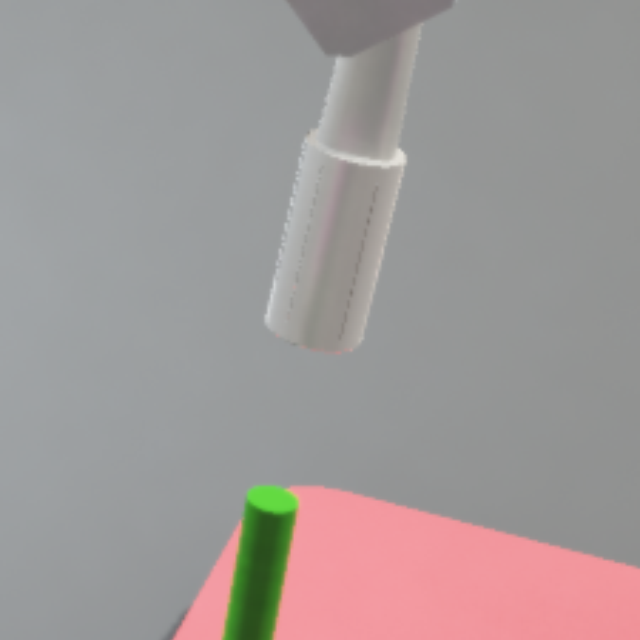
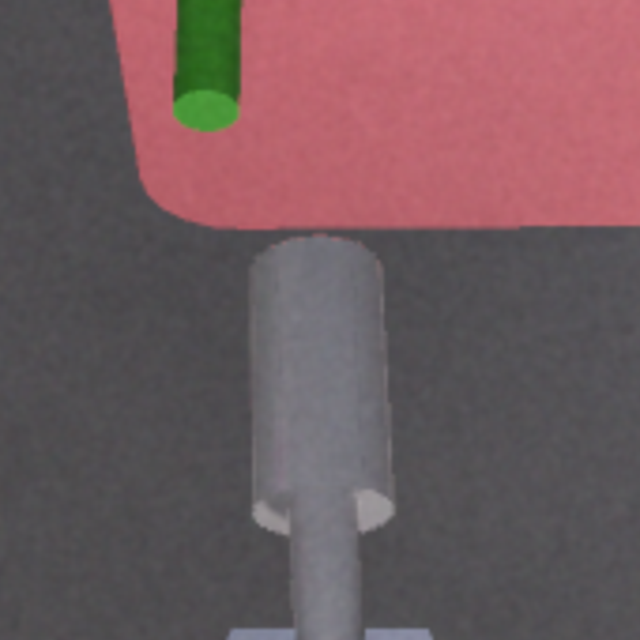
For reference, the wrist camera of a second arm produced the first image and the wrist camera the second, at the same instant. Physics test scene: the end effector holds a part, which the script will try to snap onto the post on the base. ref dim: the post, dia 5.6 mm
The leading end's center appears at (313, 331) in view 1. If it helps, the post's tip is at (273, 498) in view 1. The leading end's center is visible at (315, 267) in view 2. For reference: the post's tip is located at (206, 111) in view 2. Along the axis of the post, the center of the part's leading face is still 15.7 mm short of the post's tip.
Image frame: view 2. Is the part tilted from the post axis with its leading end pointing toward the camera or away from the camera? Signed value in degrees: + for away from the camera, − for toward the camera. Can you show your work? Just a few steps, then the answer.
Leading end at (315, 267)
20 mm back along its center line: (323, 503)
If it were straight, that would be at (316, 499)
The difference has a component of 4.4 px away from the camera
At about 5.63 px/mm, that's 4.4 / 5.63 = 0.8 mm
Its tail end leans asin(0.8 / 20) = 2° that way, so its leading end points toward the camera
=> -2

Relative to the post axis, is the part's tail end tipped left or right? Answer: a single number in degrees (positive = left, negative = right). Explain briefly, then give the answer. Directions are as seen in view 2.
Leading end at (315, 267)
20 mm back along its center line: (323, 503)
If it were straight, that would be at (316, 499)
The difference has a component of 7.1 px right
At about 13.58 px/mm, that's 7.1 / 13.58 = 0.5 mm
Its tail end leans asin(0.5 / 20) = 1° that way, so its leading end points left
=> -1

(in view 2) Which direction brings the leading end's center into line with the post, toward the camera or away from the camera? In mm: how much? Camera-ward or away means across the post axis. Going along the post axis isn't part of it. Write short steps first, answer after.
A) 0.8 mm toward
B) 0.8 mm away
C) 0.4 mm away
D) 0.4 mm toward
View 2: leading end at (315, 267), post at (206, 111)
View 1: leading end at (313, 331), post at (273, 498)
Let g be the gap along the axis, d the offset away from view 2's camera, and s the offset to the right in view 2
s ≈ 9.1 mm
In view 2 it looks 11.9 mm out along the axis: 0.8 g + 0.6 d - 0.02 s = 11.9
In view 1 it looks 1.1 mm across the axis (right is positive): 0.98 d + 0.21 s = 1.1
Solving: g = 15.7 mm, d = -0.8 mm
=> B
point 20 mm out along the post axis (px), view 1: (303, 327)
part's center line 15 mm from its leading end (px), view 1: (343, 199)
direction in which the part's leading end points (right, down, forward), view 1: [-0.22, 0.87, 0.44]
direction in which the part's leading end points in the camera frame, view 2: [-0.03, -0.89, 0.45]
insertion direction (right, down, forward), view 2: [-0.01, -0.88, 0.48]
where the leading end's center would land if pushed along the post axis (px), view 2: (314, 107)
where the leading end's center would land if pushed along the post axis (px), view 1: (289, 461)

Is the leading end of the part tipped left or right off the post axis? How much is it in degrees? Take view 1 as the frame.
left, 3°
